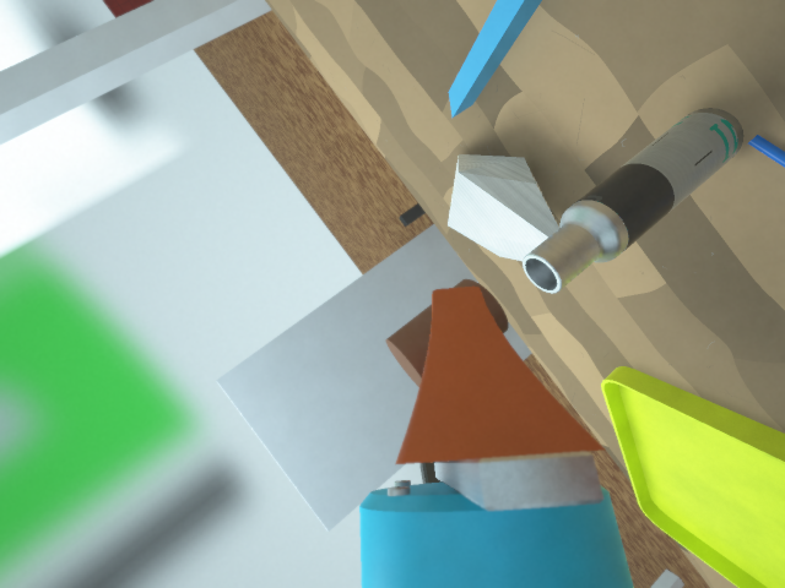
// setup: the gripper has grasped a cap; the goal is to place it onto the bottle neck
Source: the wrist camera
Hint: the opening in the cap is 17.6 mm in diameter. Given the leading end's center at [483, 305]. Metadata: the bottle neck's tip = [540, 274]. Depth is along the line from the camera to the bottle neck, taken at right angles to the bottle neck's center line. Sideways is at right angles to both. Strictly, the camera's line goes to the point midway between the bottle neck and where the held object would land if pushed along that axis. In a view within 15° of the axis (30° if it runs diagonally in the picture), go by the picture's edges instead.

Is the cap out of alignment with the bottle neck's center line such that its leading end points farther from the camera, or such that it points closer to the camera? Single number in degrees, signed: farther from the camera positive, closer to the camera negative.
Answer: 0
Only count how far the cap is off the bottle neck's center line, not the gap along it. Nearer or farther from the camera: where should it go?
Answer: farther
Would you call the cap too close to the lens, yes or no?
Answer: Yes
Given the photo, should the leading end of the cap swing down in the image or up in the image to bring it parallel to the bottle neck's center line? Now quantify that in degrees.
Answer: 0 degrees
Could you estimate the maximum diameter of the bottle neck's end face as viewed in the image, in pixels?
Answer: 49 px
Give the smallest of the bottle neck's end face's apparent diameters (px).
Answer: 26 px
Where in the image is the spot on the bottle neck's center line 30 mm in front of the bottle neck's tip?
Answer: [479, 325]
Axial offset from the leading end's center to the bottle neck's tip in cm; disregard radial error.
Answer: 2.96 cm
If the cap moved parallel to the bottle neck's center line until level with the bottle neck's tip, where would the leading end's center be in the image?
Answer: [550, 251]
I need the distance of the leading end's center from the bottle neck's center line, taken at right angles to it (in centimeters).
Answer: 1.46 cm
